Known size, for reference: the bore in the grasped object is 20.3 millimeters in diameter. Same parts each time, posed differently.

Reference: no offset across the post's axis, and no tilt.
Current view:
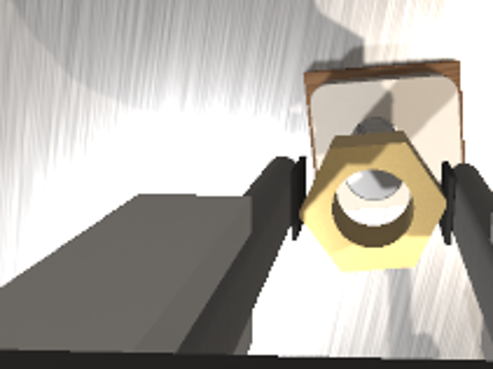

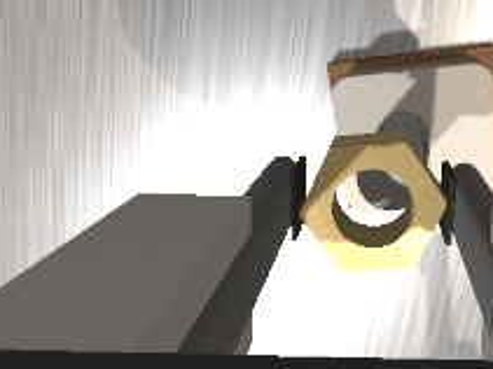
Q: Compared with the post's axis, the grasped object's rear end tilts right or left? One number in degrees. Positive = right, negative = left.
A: 5.2

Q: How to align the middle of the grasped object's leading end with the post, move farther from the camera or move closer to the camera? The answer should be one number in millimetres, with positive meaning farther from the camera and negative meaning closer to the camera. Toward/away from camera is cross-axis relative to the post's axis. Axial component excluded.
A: -4.1

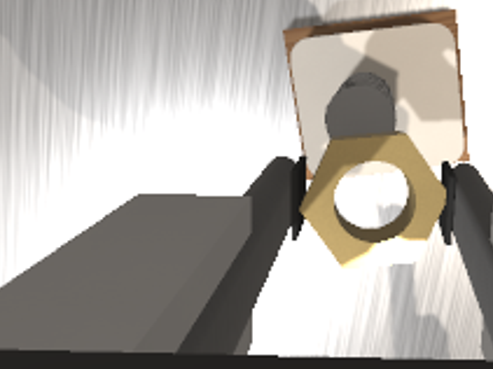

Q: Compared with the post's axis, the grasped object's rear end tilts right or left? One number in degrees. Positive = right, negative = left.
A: 4.4

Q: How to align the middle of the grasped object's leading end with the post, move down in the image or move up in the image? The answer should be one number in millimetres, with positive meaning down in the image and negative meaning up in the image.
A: -19.1

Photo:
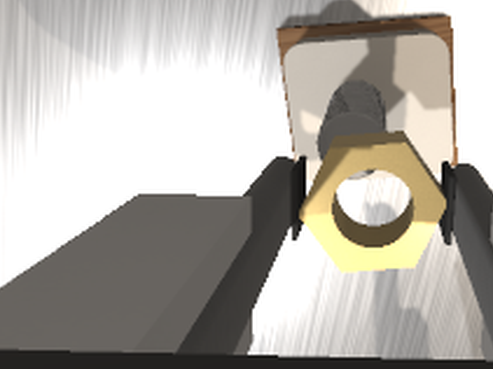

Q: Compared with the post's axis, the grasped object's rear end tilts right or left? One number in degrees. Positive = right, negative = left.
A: -0.9

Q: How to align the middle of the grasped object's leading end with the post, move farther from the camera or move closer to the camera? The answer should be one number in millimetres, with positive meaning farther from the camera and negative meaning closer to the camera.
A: -11.1

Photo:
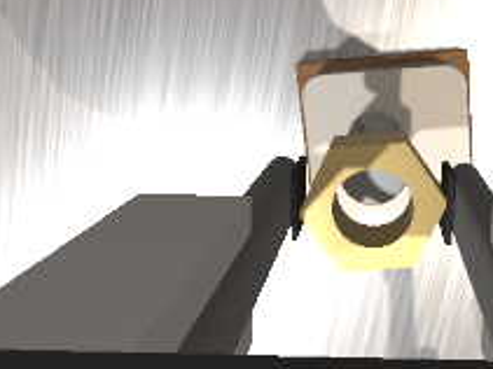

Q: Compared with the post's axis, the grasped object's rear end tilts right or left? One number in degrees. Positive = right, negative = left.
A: 0.0

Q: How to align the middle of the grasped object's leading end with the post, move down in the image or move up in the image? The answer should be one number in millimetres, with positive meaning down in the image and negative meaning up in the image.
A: -5.3

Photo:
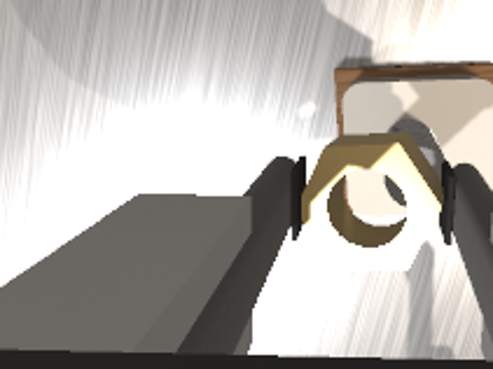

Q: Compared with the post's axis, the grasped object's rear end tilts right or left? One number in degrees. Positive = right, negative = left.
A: -10.6

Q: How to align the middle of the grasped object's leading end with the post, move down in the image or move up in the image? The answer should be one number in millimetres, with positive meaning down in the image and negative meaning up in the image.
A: -1.0

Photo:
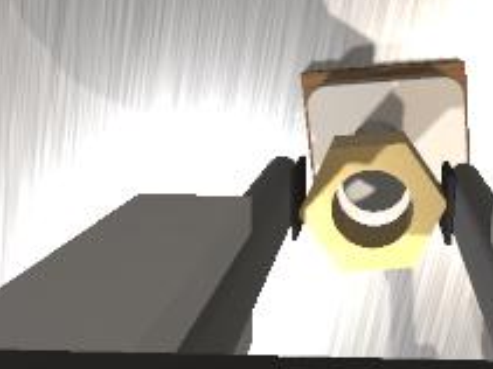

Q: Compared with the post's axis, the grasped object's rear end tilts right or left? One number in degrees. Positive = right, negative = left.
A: -0.7

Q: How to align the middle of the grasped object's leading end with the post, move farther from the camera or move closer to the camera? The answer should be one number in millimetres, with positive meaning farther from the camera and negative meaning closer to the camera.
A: 0.1

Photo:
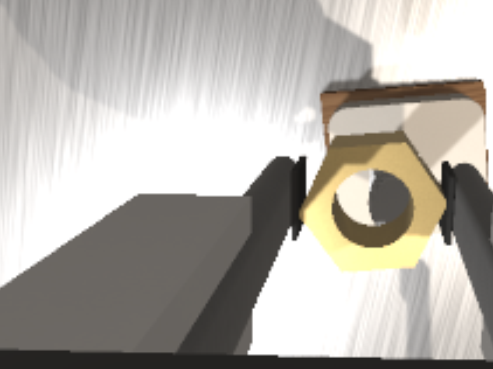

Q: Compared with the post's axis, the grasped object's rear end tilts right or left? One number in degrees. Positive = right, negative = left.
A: 0.0

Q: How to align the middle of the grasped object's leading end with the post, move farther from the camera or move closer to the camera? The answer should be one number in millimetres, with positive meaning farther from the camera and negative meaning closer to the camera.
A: 7.6
